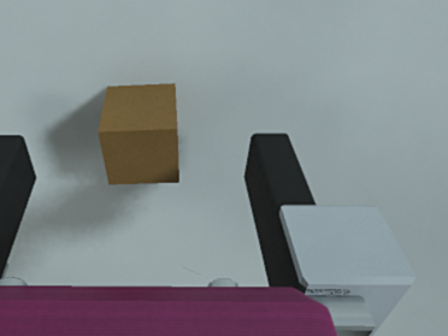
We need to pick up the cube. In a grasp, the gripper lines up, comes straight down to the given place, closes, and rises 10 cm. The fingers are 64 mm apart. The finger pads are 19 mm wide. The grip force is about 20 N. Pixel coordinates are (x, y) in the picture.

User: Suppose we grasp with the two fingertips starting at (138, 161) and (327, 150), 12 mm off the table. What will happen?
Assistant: A finger hits the cube on the way in.
